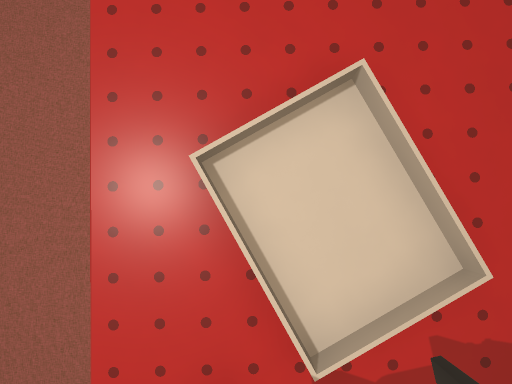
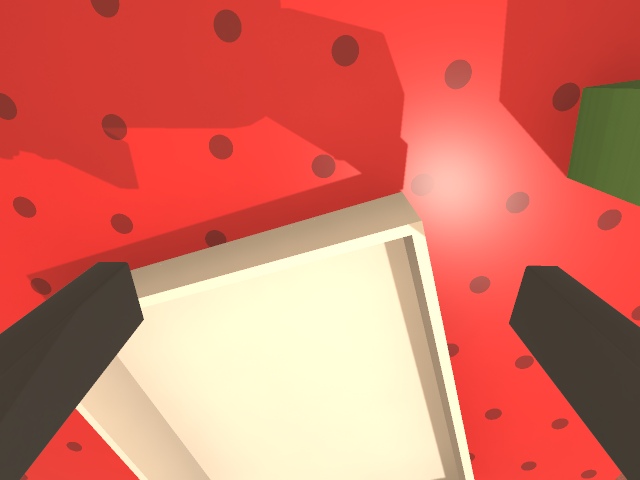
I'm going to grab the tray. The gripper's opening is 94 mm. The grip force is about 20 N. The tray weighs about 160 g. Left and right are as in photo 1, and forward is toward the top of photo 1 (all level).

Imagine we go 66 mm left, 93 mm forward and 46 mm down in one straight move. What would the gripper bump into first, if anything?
Nothing
